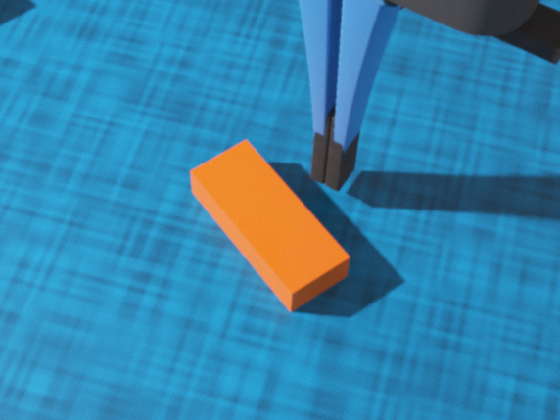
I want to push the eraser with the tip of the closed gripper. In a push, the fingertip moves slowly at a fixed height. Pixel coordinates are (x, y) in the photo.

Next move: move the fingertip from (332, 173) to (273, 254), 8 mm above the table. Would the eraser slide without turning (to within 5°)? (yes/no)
no
